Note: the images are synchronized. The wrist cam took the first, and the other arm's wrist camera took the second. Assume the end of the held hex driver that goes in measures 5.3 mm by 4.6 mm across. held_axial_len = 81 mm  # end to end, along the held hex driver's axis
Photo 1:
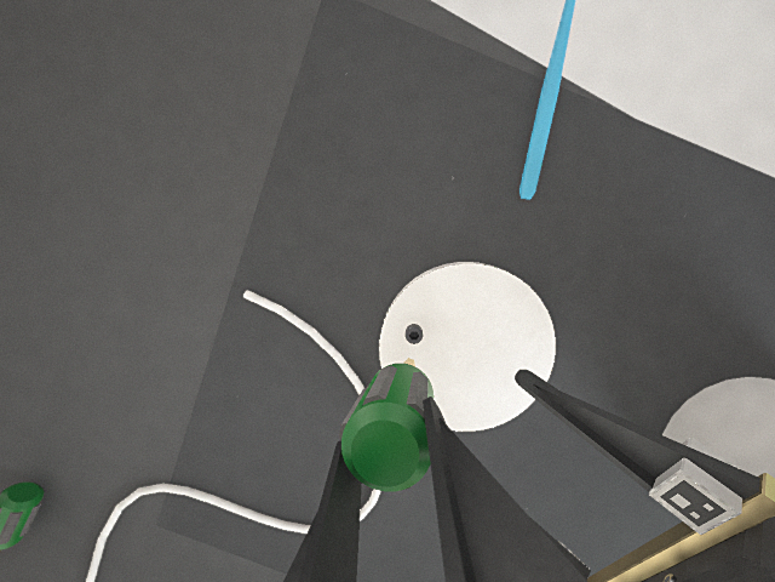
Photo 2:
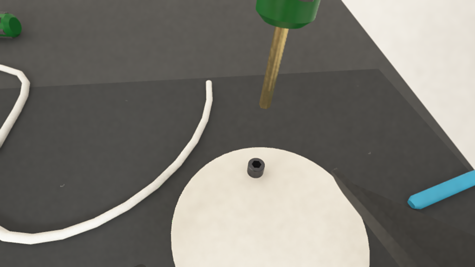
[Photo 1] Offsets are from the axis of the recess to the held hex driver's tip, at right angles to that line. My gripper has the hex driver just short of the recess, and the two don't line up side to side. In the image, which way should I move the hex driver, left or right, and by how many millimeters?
Right, 2.4 mm
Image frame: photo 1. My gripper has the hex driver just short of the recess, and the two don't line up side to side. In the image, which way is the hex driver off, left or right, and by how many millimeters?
Left, 2.4 mm
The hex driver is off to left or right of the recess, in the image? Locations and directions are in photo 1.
Left
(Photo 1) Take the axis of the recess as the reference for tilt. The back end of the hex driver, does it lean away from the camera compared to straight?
No
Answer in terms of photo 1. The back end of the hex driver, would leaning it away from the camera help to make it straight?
Yes
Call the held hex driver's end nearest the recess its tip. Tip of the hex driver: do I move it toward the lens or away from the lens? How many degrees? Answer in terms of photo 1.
Toward the lens, 6.4°
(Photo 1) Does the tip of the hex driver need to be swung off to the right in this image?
No.
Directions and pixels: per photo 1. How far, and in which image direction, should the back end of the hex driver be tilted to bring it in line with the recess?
3.9° to the right
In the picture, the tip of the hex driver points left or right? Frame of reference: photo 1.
right
